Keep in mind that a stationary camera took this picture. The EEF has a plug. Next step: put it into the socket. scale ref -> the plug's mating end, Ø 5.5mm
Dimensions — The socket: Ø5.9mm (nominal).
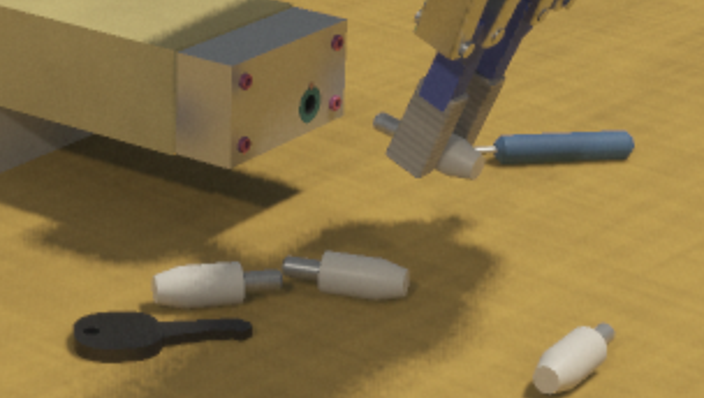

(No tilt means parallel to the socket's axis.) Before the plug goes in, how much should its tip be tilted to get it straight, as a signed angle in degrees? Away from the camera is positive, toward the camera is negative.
+4°
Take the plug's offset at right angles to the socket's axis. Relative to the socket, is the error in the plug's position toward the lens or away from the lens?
Toward the lens
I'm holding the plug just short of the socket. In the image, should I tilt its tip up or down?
Down
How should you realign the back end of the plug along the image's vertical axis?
Tilt it up
